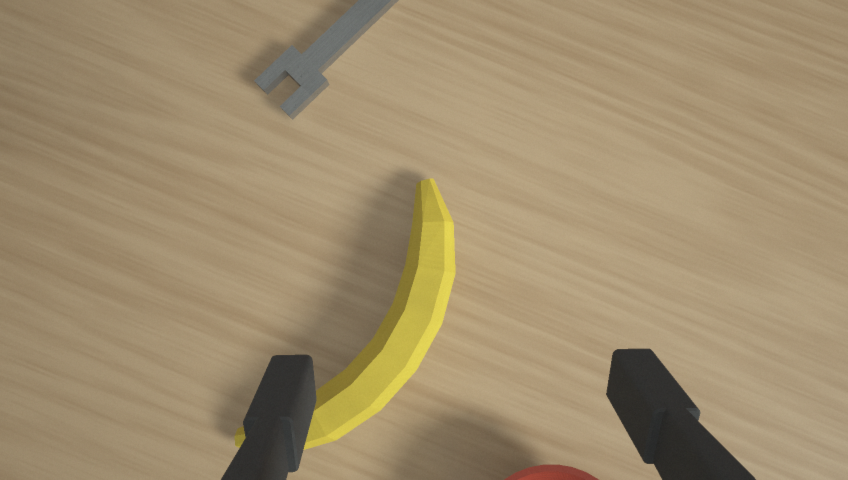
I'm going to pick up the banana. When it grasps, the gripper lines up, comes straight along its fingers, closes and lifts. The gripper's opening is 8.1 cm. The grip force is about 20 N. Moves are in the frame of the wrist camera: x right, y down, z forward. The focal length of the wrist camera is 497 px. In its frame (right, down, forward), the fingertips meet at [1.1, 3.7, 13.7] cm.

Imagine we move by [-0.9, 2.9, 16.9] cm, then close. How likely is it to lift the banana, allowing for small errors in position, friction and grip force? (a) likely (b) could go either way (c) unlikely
c

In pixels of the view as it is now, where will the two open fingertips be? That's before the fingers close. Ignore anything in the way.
[361, 349] and [493, 347]

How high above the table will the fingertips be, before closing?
-2.4 cm
